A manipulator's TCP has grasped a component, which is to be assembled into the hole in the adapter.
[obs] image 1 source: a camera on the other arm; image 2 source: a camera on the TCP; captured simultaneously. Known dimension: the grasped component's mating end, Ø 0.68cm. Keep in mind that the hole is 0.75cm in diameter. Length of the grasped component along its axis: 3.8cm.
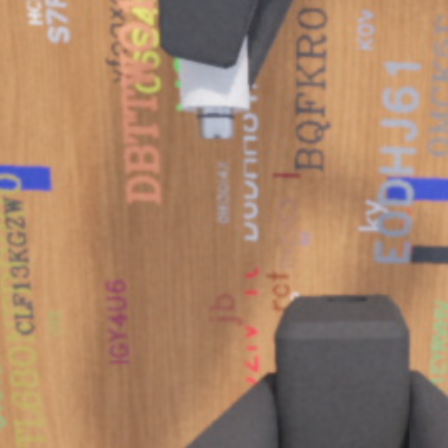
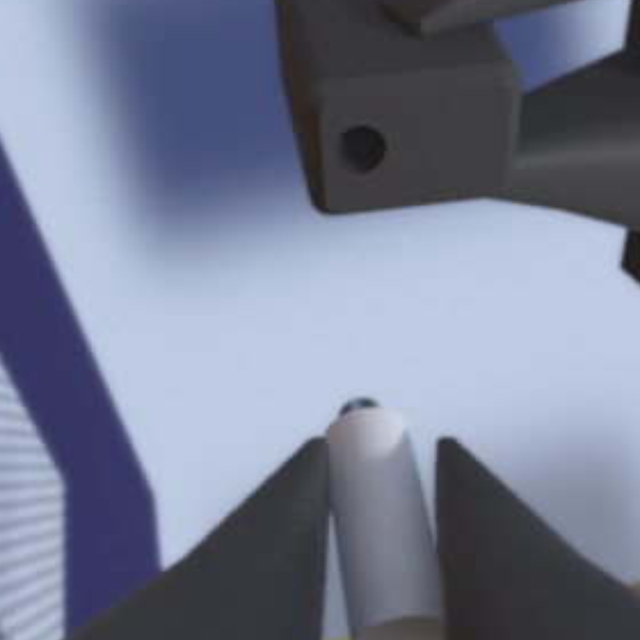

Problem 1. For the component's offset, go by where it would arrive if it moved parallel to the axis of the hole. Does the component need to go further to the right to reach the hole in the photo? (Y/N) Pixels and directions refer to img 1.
Y
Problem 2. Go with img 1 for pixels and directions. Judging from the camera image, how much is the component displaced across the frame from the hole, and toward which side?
22.5 mm toward the left
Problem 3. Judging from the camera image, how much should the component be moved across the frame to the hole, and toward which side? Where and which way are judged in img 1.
22.5 mm toward the right
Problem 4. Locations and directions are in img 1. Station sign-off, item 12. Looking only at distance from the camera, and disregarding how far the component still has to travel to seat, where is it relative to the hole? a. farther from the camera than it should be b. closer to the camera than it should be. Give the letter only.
a
